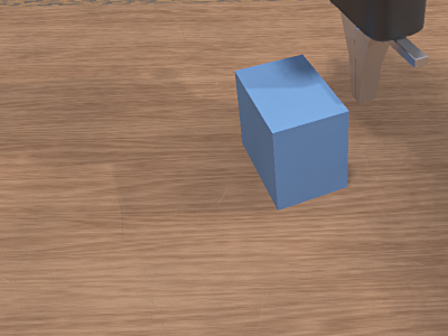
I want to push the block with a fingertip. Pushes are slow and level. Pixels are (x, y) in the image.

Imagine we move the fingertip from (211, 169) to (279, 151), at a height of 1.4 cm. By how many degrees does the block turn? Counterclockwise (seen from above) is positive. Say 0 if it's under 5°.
0
